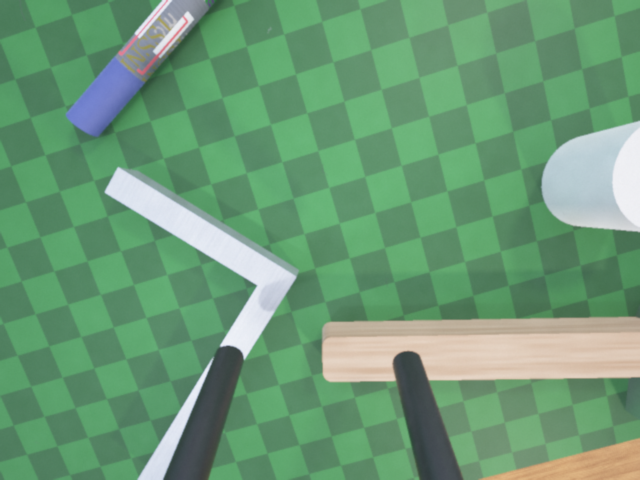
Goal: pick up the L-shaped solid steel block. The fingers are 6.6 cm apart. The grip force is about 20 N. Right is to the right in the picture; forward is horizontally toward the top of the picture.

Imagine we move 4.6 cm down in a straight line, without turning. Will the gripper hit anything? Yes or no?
Yes
